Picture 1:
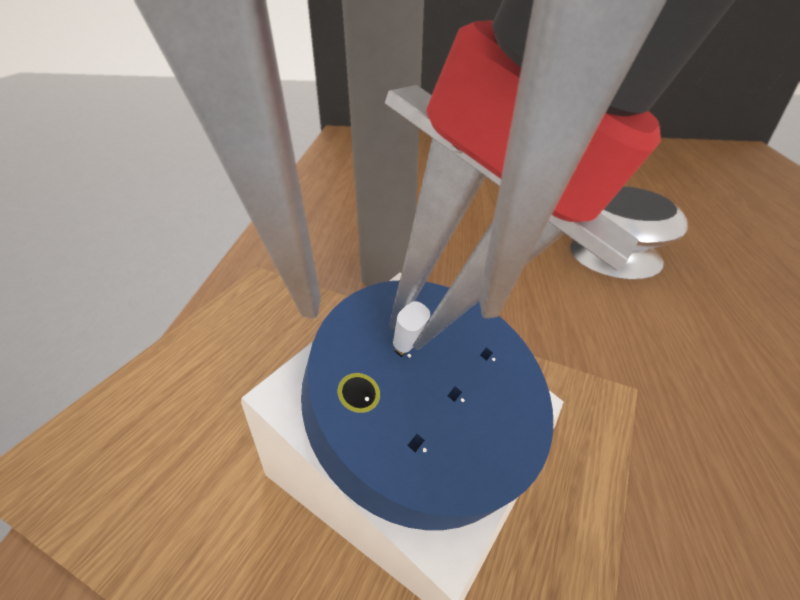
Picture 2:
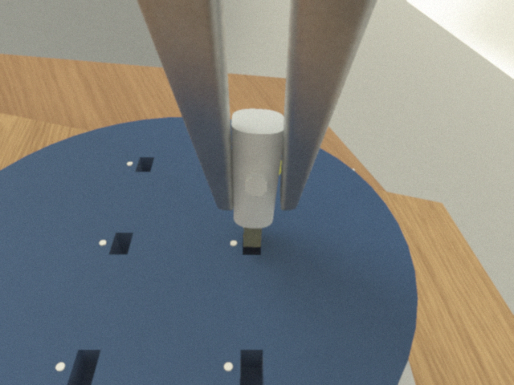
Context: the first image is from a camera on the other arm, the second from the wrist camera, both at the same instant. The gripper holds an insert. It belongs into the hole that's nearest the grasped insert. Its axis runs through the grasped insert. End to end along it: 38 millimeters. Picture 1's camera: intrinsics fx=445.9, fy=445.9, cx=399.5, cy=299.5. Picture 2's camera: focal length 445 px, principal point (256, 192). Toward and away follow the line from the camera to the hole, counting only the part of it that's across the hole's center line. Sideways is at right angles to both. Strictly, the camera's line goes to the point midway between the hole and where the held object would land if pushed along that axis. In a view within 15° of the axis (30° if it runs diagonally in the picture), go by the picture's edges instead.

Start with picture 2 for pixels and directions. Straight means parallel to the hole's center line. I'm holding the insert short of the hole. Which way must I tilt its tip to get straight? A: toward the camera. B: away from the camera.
B
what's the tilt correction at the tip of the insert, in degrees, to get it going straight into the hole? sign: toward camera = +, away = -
-11°
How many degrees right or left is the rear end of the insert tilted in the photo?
2° right.
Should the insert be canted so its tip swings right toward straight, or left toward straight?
Right
